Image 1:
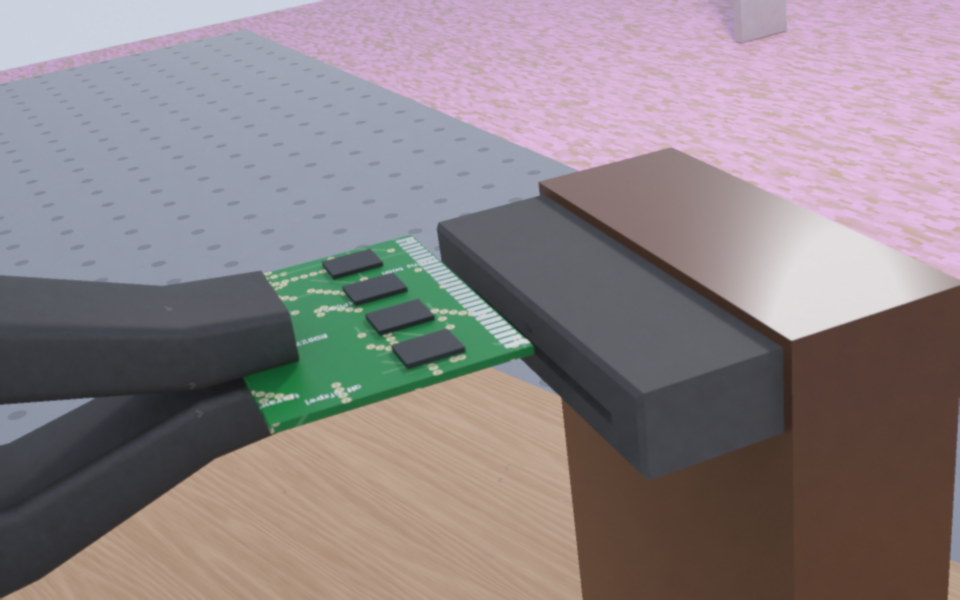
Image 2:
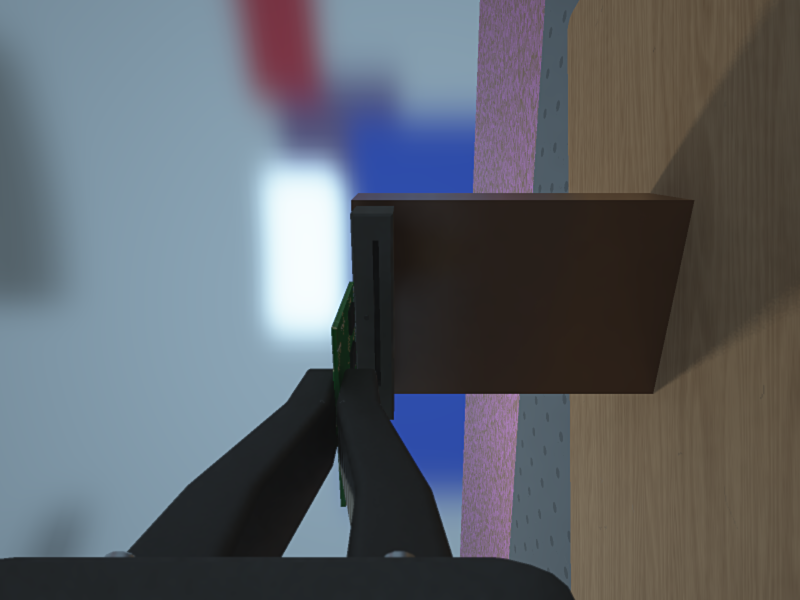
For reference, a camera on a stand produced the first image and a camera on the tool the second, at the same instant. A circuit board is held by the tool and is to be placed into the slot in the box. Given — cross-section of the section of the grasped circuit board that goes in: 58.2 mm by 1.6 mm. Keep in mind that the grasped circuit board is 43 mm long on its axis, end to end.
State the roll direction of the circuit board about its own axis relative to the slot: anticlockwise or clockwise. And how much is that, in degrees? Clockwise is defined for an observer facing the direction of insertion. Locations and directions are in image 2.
0 degrees

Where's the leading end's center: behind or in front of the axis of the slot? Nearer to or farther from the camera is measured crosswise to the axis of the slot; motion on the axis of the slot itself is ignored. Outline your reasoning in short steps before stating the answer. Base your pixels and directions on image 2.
Image 2: leading end at (354, 356), slot at (376, 317)
Image 1: leading end at (466, 287), slot at (531, 346)
Let g be the gap along the axis, d the offset away from image 2's camera, and s the offset to the right in image 2
s ≈ -5.7 mm
In image 2 it looks 15.4 mm out along the axis: 0.36 g + 0.93 d + 0.04 s = 15.4
In image 1 it looks 8.2 mm out along the axis: 0.94 g + 0.25 d + 0.21 s = 8.2
Solving: g = 6.2 mm, d = 14.4 mm
Final answer: Behind
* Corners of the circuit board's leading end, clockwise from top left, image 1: (413, 235), (531, 342), (532, 351), (414, 242)
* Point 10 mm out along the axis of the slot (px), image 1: (479, 362)
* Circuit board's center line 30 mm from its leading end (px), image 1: (306, 332)
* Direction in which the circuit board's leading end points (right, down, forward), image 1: [0.92, -0.26, 0.30]
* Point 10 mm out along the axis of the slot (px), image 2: (375, 327)
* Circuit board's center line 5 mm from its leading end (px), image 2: (353, 362)
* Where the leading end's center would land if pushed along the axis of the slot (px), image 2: (355, 349)
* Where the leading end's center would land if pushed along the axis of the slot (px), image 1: (497, 278)

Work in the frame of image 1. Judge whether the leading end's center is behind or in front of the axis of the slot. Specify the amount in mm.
Behind, 7.8 mm

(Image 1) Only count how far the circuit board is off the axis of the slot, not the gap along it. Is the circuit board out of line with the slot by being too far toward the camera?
No

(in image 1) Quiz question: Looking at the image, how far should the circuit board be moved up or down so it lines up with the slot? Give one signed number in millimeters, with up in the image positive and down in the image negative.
-13.4 mm

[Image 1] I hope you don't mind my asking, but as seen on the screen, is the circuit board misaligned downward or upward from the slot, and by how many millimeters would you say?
Upward, 13.4 mm
